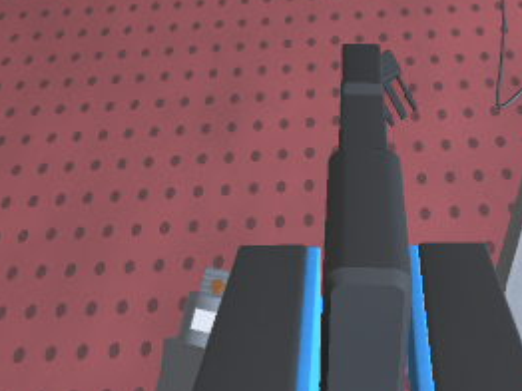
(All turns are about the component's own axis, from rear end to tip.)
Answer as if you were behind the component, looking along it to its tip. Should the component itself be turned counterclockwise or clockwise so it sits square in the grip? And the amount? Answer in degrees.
Counterclockwise, 3°
